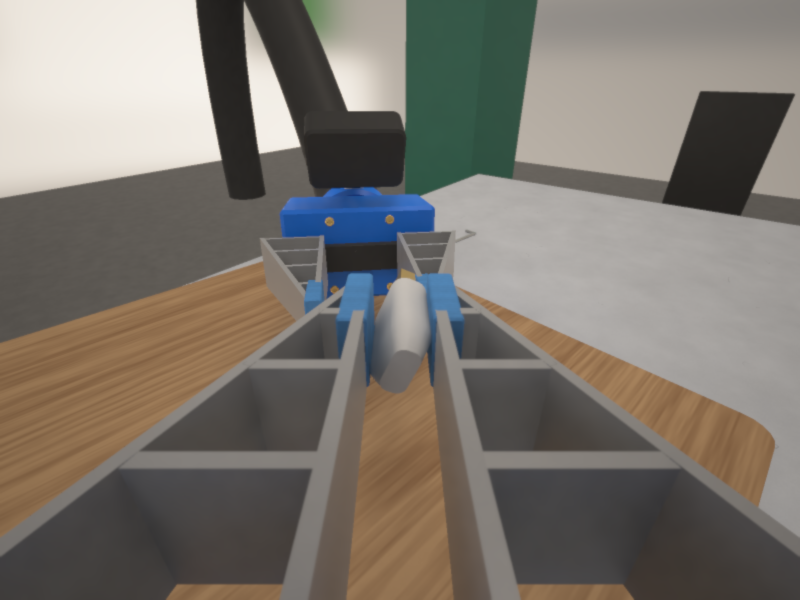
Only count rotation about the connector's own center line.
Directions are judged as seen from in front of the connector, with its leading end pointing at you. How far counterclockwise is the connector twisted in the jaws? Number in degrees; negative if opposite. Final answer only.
24
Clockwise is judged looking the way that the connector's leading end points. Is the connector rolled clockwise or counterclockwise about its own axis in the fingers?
clockwise
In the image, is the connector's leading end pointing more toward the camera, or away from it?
away
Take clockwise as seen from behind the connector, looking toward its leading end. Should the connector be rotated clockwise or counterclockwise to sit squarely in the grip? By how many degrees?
counterclockwise, 24 degrees
